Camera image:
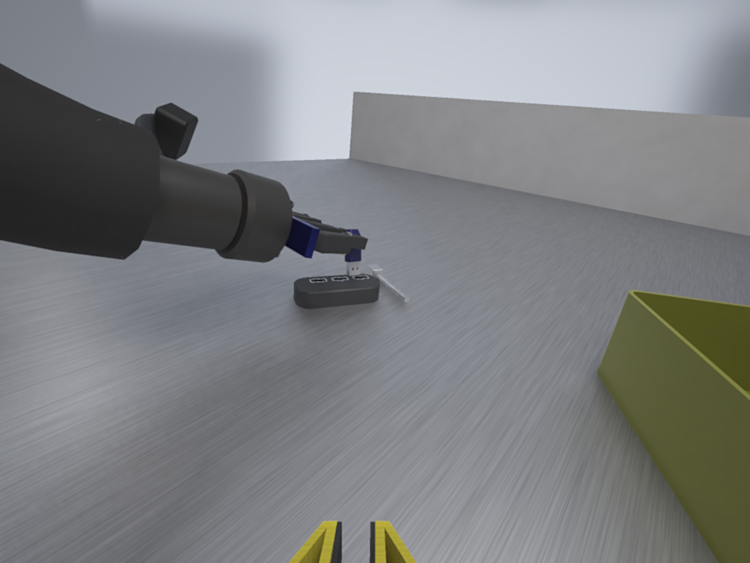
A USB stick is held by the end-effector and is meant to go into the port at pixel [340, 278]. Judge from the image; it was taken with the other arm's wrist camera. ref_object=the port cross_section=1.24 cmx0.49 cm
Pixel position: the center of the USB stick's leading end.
(353, 275)
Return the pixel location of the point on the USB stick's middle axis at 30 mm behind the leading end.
(352, 240)
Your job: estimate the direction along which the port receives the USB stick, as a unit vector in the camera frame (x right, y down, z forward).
[-0.09, 0.91, 0.40]
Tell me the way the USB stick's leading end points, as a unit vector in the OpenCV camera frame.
[0.01, 0.99, 0.16]
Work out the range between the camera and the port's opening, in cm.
32.9 cm
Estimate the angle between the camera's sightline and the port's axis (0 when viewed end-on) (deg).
66°
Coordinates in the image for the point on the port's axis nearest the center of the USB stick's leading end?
(340, 276)
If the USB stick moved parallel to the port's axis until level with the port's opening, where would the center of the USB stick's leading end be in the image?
(353, 277)
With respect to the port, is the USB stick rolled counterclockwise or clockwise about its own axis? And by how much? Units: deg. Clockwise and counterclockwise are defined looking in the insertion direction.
Unclear from this view: probably between 18° counterclockwise and 52° counterclockwise. A closer look or another angle would help.
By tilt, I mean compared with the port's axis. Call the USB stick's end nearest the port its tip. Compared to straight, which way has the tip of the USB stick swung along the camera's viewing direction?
Toward the camera
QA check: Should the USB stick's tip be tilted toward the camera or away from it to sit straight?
The tip should be tilted 15° away from the camera.
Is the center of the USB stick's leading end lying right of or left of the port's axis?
right
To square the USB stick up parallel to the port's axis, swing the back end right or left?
right
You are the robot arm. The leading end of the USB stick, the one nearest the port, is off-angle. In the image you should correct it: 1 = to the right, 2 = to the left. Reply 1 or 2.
2
